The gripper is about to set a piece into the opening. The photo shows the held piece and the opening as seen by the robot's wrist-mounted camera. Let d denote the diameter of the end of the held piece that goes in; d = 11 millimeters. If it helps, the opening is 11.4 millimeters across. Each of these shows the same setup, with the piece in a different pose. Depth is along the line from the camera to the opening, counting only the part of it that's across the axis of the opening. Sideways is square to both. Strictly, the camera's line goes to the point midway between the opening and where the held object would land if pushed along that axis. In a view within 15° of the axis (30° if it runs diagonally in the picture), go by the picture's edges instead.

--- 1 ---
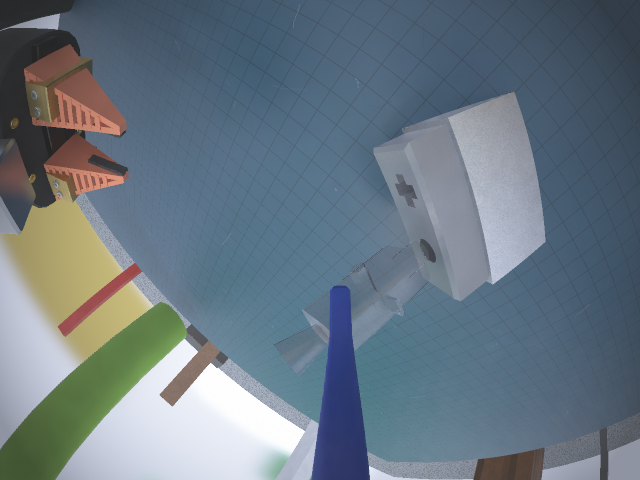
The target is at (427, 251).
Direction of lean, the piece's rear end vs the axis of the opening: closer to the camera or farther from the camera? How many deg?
16 degrees closer

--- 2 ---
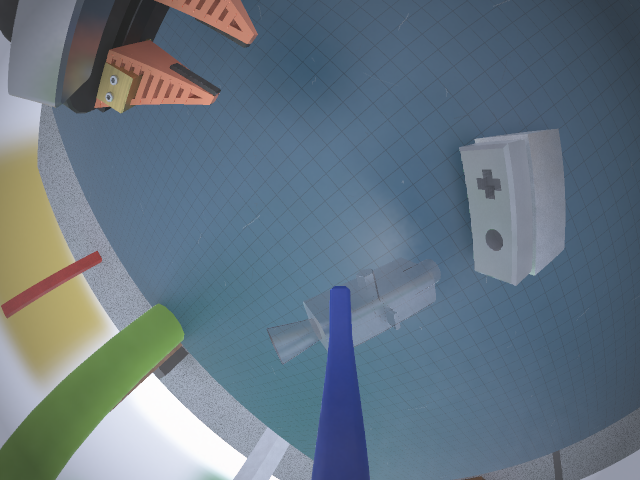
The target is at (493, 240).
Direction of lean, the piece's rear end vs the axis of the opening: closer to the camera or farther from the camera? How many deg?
0 degrees

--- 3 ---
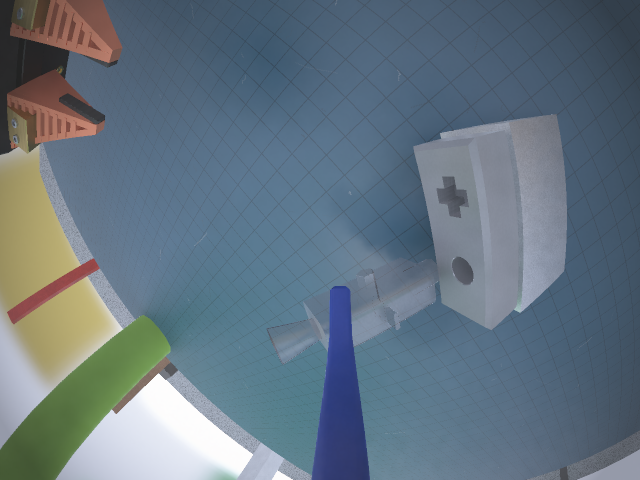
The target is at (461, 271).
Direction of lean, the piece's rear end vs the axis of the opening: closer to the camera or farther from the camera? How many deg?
2 degrees closer

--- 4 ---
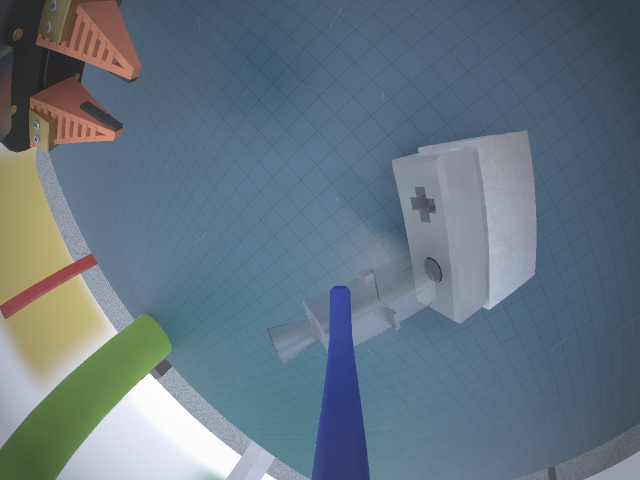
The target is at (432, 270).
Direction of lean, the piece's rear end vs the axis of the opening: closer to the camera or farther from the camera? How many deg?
0 degrees
